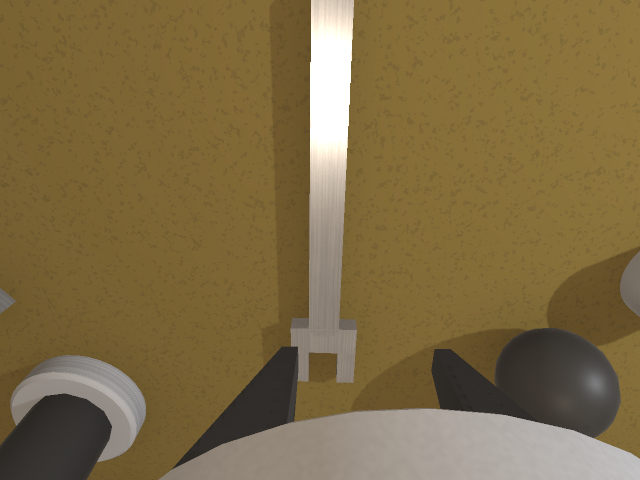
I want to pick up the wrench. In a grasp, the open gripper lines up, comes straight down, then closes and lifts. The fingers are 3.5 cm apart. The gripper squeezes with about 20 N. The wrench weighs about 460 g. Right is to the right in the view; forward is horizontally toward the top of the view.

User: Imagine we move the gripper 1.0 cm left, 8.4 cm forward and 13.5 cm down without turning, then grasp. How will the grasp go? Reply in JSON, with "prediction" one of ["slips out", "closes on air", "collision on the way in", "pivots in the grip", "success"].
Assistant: {"prediction": "pivots in the grip"}

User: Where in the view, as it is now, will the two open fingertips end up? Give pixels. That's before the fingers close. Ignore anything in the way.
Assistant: (293, 25) and (367, 25)

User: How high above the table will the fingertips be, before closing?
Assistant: 0.6 cm

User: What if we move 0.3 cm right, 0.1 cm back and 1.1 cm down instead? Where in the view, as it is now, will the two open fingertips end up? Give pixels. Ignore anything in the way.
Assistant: (312, 334) and (435, 335)

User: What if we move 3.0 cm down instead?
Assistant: (304, 294) and (411, 295)

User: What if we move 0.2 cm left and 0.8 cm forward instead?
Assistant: (291, 333) and (429, 335)

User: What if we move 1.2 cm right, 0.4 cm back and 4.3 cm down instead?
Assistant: (340, 285) and (438, 287)
